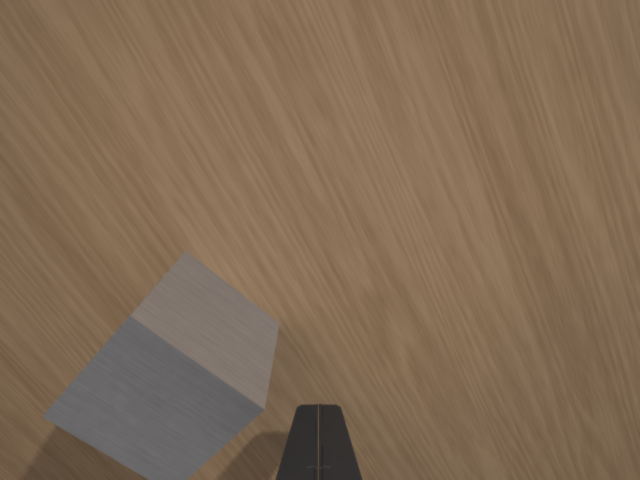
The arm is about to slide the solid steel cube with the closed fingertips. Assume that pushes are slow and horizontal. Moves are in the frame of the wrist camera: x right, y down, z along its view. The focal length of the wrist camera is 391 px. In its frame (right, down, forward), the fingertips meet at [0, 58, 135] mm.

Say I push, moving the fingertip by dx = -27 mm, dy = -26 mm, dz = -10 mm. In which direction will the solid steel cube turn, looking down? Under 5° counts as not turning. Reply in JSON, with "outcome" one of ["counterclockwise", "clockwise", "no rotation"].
{"outcome": "counterclockwise"}
